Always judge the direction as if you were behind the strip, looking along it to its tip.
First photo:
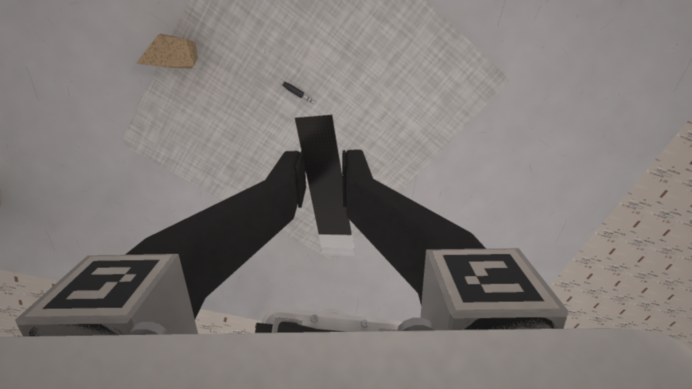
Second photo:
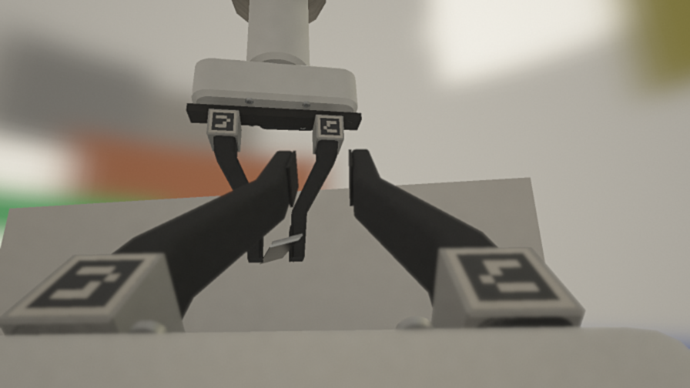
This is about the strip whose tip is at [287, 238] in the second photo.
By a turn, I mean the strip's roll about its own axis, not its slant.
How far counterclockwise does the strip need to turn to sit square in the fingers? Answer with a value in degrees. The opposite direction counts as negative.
16
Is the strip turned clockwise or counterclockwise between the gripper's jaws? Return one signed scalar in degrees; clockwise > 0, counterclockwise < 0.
16
